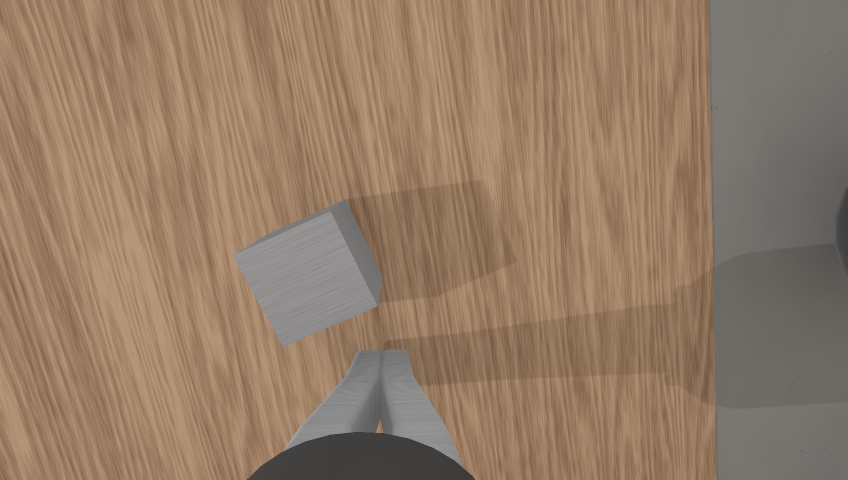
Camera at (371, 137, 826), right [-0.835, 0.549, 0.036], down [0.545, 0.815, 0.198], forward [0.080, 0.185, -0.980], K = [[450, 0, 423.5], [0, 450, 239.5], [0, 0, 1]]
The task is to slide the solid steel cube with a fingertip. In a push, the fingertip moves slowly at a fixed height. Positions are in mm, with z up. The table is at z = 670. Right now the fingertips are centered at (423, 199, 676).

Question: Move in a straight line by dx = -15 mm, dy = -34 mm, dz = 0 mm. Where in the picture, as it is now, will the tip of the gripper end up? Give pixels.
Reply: (362, 276)

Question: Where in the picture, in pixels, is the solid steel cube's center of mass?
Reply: (316, 267)

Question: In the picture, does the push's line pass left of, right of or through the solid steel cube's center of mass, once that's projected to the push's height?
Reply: Right of it

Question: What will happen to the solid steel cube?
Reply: It slides, and turns counterclockwise by about 10° (seen from above).
